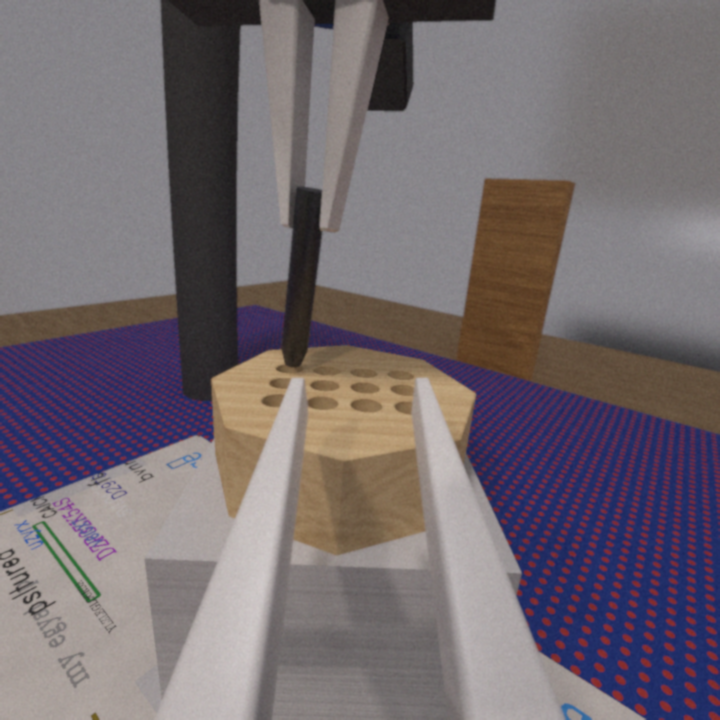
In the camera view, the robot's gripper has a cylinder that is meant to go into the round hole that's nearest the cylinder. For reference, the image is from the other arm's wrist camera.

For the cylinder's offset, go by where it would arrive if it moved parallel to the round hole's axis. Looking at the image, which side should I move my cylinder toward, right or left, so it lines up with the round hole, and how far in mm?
Left, 1.4 mm
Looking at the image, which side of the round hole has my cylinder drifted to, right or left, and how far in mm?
Right, 1.4 mm
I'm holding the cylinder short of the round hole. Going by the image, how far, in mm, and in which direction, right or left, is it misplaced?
1.4 mm, right
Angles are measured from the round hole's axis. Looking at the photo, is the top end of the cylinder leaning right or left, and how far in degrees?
Right, 4°
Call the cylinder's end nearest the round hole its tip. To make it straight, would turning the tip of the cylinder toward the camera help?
Yes
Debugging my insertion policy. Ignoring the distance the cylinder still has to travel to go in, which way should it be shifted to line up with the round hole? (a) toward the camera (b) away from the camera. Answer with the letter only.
b
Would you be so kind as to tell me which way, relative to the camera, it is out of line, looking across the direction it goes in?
Toward the camera
